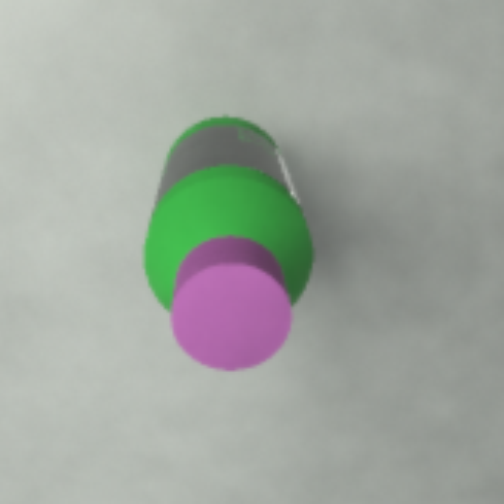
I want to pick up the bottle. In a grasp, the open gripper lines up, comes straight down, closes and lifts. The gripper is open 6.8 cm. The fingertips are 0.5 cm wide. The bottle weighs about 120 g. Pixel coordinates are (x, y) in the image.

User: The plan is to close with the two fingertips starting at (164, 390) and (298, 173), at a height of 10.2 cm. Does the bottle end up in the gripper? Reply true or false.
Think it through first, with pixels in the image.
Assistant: Way in: clear.
The fingers overlap it by 1.4 cm from their tips.
Width at the pads: 2.7 cm
Once gripped, the pads press on it head-on.
Weight: about 120 g
Center of mass: (226, 222), 0.2 cm horizontally from the middle of where it's gripped
The pads can hold that.
Answer: true
